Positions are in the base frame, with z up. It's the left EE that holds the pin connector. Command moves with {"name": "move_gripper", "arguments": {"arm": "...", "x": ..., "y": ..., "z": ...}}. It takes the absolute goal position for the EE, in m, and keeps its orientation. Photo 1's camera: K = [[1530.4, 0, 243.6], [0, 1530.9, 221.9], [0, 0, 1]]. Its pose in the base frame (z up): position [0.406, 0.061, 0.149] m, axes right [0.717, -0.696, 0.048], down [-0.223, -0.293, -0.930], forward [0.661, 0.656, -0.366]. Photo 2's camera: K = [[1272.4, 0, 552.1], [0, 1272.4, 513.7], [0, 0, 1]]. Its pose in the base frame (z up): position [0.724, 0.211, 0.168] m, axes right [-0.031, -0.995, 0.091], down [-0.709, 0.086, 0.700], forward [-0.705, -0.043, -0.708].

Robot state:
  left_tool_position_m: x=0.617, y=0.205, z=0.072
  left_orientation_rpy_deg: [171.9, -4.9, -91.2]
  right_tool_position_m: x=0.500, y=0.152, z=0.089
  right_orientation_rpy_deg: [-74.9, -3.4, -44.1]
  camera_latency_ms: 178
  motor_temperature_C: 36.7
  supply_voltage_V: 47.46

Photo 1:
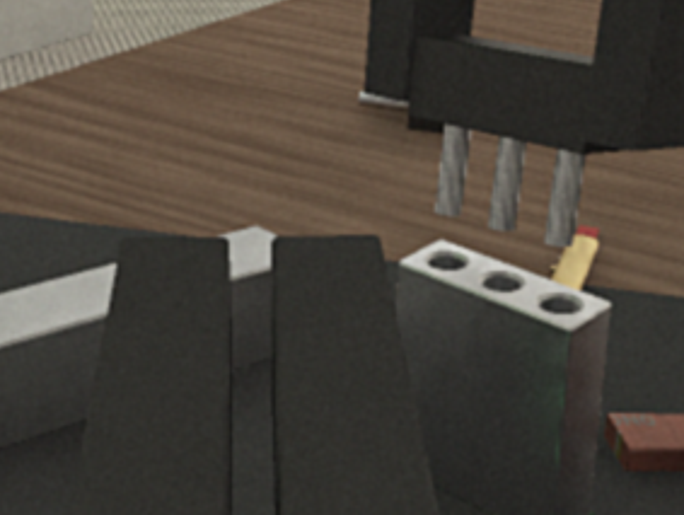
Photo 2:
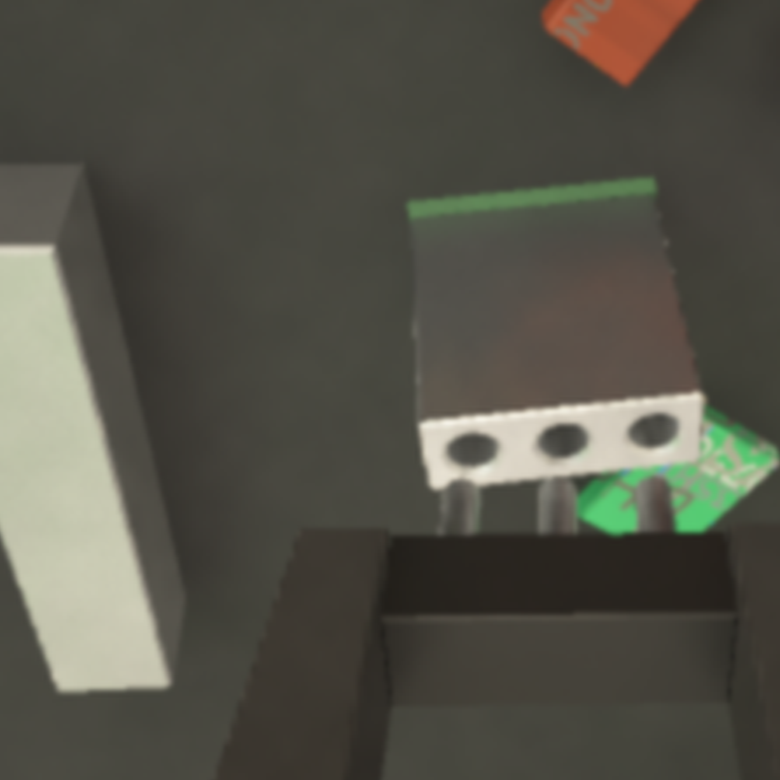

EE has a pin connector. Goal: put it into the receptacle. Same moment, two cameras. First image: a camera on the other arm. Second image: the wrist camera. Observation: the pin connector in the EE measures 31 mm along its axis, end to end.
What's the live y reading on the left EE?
0.205 m
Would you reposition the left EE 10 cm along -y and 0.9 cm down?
{"name": "move_gripper", "arguments": {"arm": "left", "x": 0.617, "y": 0.105, "z": 0.063}}
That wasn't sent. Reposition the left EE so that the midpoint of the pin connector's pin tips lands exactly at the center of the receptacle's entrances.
{"name": "move_gripper", "arguments": {"arm": "left", "x": 0.617, "y": 0.203, "z": 0.063}}
